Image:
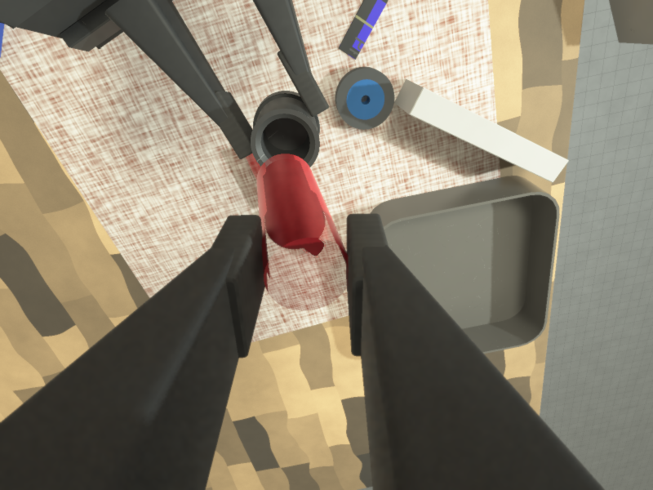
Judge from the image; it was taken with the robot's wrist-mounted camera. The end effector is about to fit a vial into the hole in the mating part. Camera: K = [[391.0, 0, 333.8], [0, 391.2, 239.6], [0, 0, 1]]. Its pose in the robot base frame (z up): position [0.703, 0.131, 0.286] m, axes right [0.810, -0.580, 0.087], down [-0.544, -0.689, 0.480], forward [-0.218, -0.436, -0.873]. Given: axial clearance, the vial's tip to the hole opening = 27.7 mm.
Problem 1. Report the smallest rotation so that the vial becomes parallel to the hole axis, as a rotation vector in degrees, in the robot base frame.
[-5, -4, 0]
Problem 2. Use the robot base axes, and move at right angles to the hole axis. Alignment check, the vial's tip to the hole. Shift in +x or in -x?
+x
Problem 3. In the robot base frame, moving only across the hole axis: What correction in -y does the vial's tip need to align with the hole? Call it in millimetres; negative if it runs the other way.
-3.7
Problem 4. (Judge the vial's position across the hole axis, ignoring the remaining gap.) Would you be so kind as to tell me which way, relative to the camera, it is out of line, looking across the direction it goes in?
Away from the camera
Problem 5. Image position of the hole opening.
(285, 144)
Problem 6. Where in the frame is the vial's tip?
(285, 180)
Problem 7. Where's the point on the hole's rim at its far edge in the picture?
(283, 167)
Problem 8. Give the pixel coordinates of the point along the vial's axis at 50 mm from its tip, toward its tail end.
(305, 262)
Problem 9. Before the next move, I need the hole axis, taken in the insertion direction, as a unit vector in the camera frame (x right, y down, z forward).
[-0.09, -0.48, 0.87]
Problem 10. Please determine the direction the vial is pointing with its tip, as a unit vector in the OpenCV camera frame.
[-0.20, -0.49, 0.85]
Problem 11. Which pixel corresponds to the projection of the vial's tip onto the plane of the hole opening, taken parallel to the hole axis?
(286, 155)
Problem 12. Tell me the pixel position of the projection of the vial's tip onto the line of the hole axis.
(283, 167)
